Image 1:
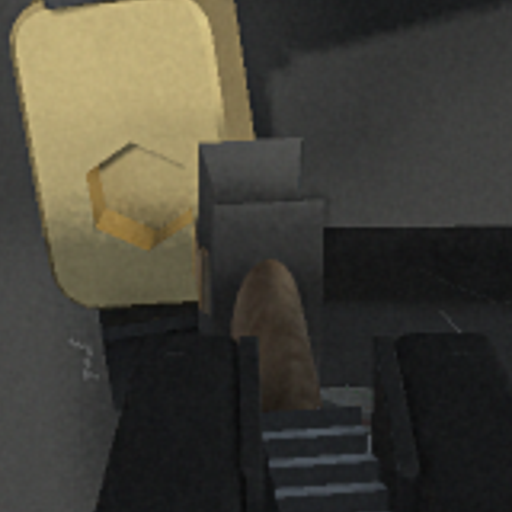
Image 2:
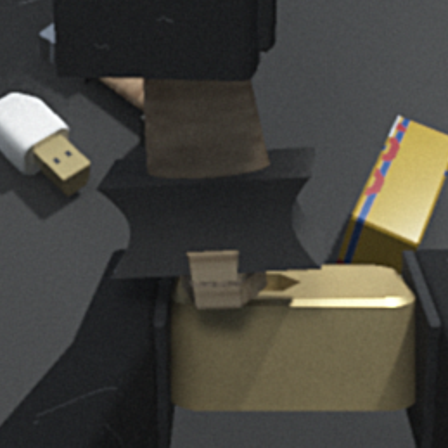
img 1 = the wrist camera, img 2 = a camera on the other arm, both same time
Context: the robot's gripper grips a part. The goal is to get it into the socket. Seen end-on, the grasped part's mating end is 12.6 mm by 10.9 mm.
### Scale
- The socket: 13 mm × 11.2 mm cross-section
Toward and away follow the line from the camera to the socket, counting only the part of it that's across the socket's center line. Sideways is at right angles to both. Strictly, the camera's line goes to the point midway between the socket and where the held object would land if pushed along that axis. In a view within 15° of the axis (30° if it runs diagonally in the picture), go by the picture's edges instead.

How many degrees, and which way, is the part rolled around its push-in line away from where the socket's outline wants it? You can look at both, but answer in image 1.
8° clockwise.

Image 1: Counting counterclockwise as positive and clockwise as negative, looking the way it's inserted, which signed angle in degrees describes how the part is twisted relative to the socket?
-8°

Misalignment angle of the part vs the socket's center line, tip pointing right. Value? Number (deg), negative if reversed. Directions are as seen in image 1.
-16

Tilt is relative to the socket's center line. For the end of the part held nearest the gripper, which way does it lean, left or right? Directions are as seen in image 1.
right

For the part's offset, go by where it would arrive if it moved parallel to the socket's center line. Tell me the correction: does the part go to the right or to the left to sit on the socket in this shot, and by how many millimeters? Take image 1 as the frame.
To the left, 12.3 millimeters
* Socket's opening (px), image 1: [139, 197]
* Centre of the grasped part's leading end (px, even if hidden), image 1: [242, 241]
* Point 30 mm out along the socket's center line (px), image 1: [75, 322]
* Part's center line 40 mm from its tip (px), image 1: [301, 468]
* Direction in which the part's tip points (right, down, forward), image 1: [-0.11, -0.33, 0.94]
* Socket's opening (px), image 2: [260, 282]
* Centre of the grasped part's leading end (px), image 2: [224, 289]
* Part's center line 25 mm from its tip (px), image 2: [202, 127]
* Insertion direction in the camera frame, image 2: [0.00, 1.00, -0.01]
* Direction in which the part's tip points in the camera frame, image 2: [0.12, 0.96, 0.24]
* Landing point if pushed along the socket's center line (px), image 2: [224, 301]
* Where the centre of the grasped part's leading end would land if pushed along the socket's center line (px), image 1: [245, 235]
